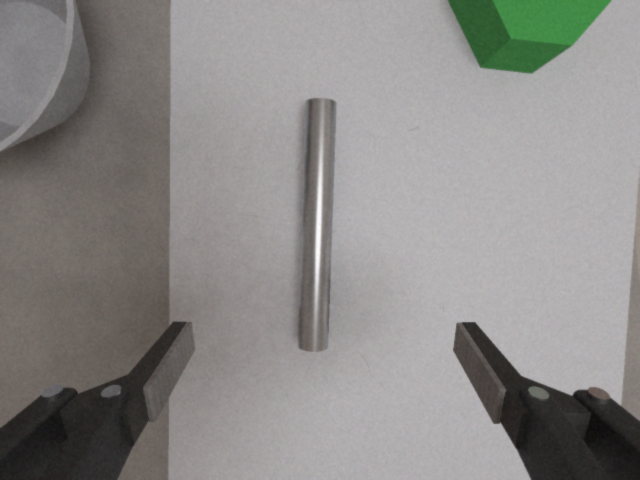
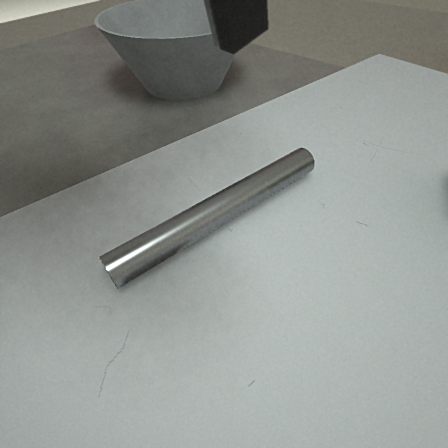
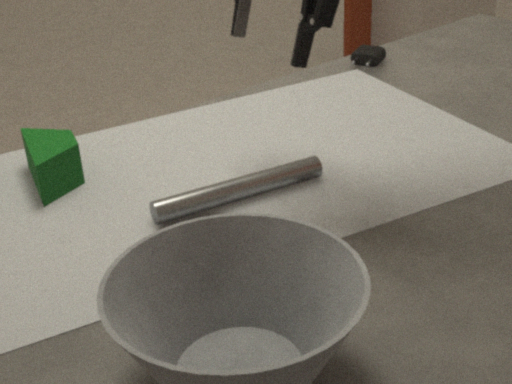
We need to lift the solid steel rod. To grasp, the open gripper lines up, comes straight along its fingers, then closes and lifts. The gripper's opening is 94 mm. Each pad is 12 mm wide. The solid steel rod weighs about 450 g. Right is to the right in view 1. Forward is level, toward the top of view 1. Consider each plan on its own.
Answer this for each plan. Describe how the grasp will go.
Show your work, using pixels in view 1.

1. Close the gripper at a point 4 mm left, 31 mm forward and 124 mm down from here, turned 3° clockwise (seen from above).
Open fingertips: [249, 231] and [385, 238]
Their height above the table: 8 mm
Way in: clear.
The fingers overlap it by 15 mm from their tips.
Width at the pads: 20 mm
Once gripped, the pads press on it head-on.
Weight: about 450 g
Center of mass: [316, 227]
The pads can hold that.
Answer: It's held firmly, and lifts cleanly.

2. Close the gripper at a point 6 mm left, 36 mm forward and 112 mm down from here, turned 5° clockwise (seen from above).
Open fingertips: [242, 222] and [385, 235]
Their height above the table: 20 mm
Way in: clear.
The fingers overlap it by 3 mm from their tips.
They meet a corner or a slope.
That's too steep for friction to hold.
Answer: It slips out of the fingers as they lift.

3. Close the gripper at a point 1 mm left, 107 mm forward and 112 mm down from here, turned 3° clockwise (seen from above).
Open fingertips: [249, 114] and [395, 121]
Their height above the table: 19 mm
Way in: clear.
The fingers overlap it by 3 mm from their tips.
They meet a corner or a slope.
That's too steep for friction to hold.
Answer: It slips out of the fingers as they lift.

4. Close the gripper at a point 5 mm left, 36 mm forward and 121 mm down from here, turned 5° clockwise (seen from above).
Open fingertips: [247, 221] and [385, 234]
Their height above the table: 11 mm
Way in: clear.
The fingers overlap it by 12 mm from their tips.
Width at the pads: 20 mm
Once gripped, the pads press on it about 10° from head-on.
Weight: about 450 g
Center of mass: [316, 227]
The pads can hold that.
Answer: It's held firmly, and lifts cleanly.

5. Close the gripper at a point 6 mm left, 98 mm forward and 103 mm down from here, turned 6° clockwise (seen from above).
Open fingertips: [239, 120] and [389, 135]
Their height above the table: 28 mm
Way in: clear.
Between the pads: nothing. They close 6 mm short of it.
Answer: The fingers miss it, and close on air.
